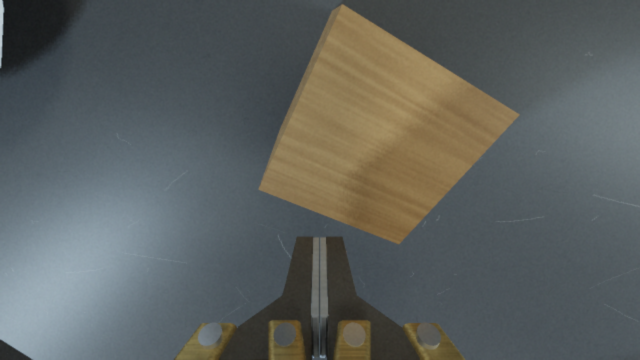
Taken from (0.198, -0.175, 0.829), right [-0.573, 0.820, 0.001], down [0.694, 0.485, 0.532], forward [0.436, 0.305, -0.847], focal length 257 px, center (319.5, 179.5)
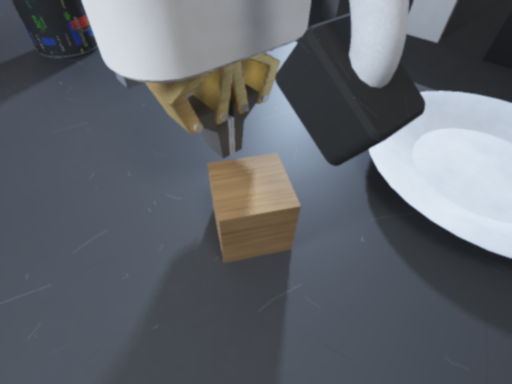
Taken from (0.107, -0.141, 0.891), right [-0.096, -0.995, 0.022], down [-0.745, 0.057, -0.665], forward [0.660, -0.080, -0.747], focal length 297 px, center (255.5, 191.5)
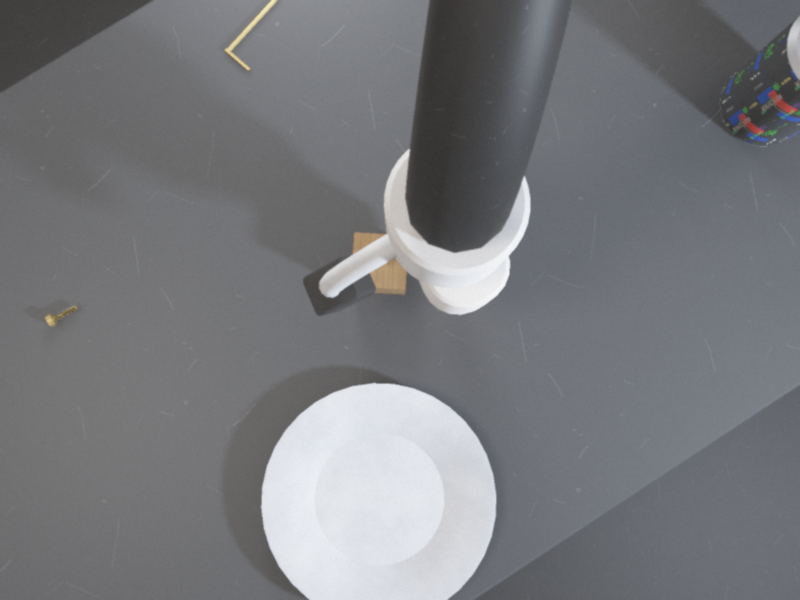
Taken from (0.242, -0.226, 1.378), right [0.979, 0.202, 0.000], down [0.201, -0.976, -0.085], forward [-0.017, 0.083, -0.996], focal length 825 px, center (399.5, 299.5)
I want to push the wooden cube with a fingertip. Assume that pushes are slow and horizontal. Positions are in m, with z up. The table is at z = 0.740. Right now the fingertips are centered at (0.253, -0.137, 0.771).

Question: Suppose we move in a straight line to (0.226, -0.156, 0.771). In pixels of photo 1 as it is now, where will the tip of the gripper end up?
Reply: (319, 173)

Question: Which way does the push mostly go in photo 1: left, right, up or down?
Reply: up

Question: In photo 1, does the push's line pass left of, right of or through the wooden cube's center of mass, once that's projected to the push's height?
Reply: Left of it

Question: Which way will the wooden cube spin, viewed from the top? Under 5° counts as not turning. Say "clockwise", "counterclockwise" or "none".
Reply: clockwise
